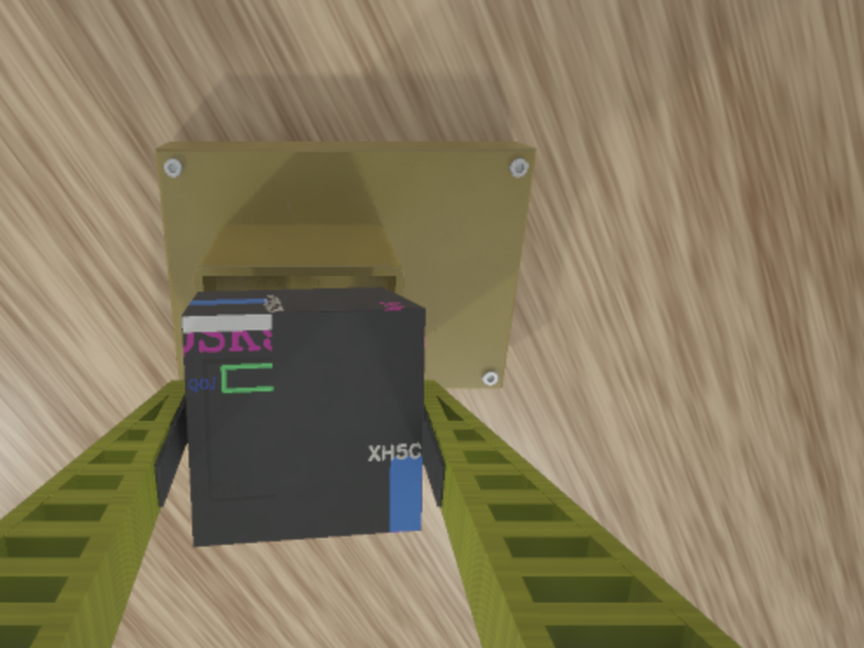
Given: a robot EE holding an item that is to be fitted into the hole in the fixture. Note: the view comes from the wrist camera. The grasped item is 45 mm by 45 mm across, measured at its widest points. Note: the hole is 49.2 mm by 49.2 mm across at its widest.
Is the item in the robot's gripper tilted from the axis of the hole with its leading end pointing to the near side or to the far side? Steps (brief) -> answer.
If it were straight, the item would be seen about 29° from end-on
It's seen about 16° from end-on
Its rear end leans 29 - 16 = 13° to the near side, so its leading end points to the far side
Final answer: Far side

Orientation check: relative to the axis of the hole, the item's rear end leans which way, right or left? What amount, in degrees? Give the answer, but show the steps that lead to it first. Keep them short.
Leading end at (293, 378)
30 mm back along its center line: (305, 419)
If it were straight, that would be at (288, 451)
The difference has a component of 14.8 px right
At about 4.98 px/mm, that's 14.8 / 4.98 = 3.0 mm
Its rear end leans asin(3.0 / 30) = 6° that way, so its leading end points left
Final answer: Right, 6 degrees

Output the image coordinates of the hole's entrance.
(300, 362)

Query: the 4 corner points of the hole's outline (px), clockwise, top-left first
(202, 276), (396, 276), (386, 438), (214, 438)

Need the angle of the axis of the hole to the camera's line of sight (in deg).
28 degrees

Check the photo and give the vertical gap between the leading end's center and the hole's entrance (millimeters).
11.7 mm

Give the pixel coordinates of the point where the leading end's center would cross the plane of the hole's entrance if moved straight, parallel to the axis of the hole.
(294, 357)
